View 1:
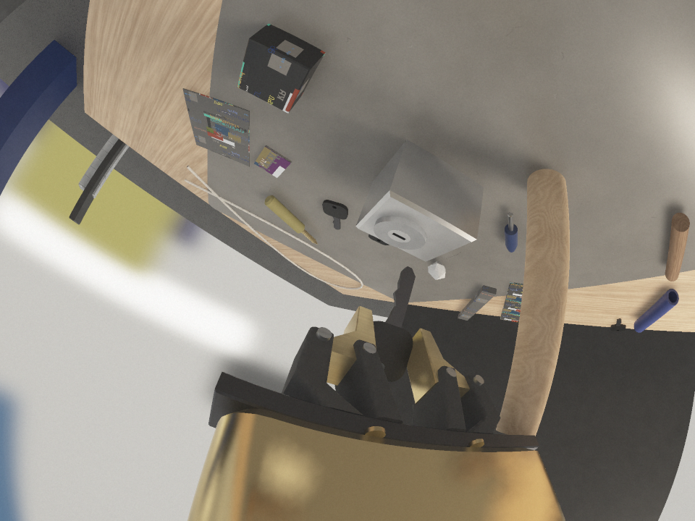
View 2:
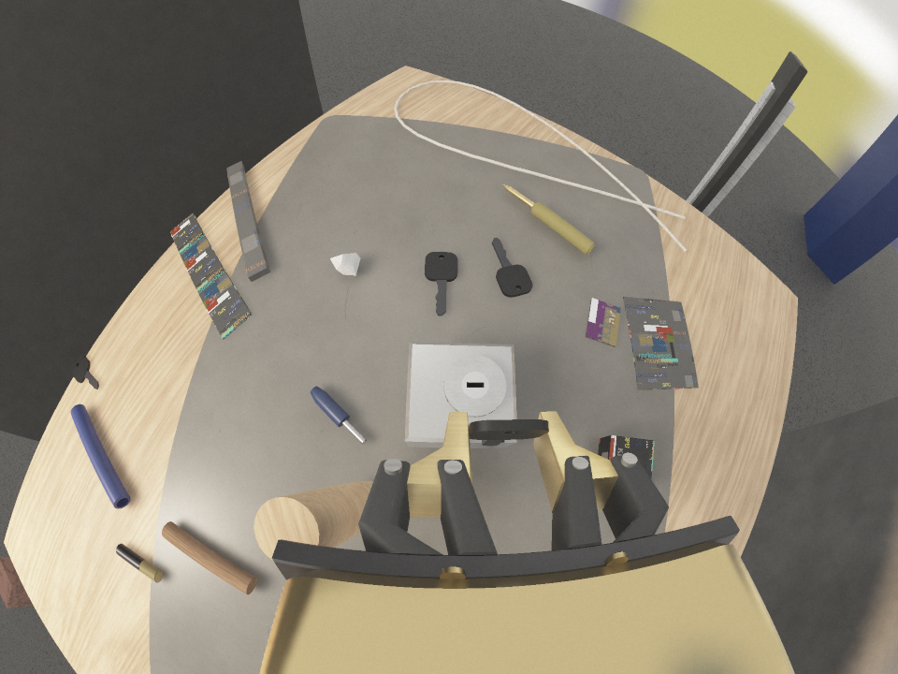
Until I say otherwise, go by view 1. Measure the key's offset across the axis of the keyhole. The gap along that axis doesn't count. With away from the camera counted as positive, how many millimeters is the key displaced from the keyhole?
-30.5 mm

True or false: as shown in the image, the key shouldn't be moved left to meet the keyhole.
False

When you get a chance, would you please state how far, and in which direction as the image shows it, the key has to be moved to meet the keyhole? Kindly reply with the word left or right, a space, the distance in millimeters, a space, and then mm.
left 9.2 mm

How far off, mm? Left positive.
-9.2 mm
